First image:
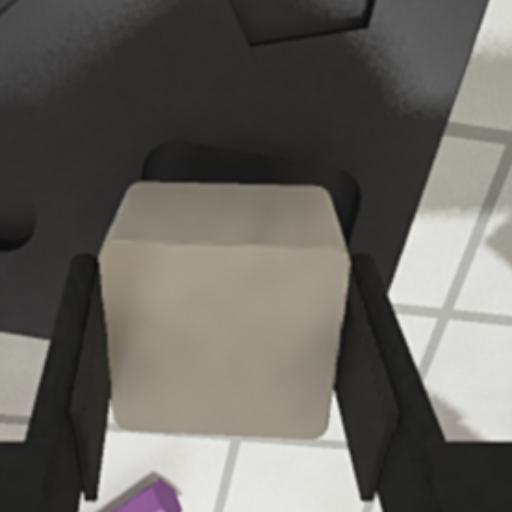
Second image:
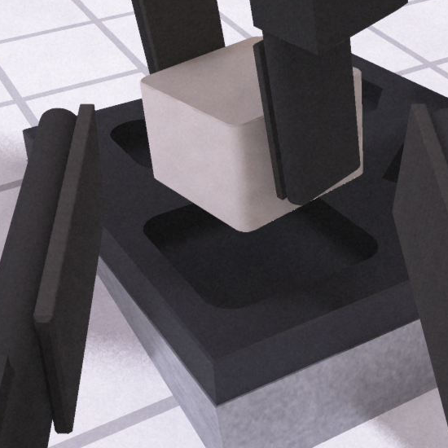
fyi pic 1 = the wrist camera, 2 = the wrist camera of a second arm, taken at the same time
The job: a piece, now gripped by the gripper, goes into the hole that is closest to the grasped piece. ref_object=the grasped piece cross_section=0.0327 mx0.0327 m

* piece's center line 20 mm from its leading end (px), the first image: [221, 339]

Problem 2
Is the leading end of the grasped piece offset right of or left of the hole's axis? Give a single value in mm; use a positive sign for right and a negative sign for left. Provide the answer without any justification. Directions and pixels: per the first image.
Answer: -2

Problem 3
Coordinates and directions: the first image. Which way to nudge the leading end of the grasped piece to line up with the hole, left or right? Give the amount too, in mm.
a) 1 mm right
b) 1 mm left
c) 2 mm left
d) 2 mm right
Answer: d
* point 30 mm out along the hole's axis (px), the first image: [236, 338]
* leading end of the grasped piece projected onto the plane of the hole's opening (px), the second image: [259, 227]
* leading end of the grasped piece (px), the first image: [225, 274]
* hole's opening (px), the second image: [256, 235]
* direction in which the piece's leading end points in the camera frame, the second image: [0.10, 0.88, 0.47]
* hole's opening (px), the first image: [237, 255]

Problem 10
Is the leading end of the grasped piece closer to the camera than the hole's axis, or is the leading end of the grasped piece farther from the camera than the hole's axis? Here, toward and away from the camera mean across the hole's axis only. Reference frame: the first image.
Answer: closer
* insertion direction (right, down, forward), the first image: [0.07, -0.46, 0.89]
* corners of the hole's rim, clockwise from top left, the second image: [134, 222], [285, 173], [391, 250], [218, 317]
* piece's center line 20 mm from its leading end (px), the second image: [248, 87]
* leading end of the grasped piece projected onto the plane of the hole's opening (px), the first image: [226, 243]
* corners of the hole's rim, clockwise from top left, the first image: [146, 134], [370, 173], [314, 359], [122, 326]

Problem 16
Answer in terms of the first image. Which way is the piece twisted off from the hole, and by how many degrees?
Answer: Counterclockwise, 9°

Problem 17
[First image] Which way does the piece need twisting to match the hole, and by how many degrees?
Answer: Clockwise, 9°
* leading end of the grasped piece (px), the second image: [256, 174]
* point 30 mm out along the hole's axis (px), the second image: [250, 107]

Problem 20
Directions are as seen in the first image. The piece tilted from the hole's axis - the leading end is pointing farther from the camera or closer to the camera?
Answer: closer

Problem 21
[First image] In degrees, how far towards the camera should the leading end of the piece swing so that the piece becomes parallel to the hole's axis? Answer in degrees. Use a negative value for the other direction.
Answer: -2

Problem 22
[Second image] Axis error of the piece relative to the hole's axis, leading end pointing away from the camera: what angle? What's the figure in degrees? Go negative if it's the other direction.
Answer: 1
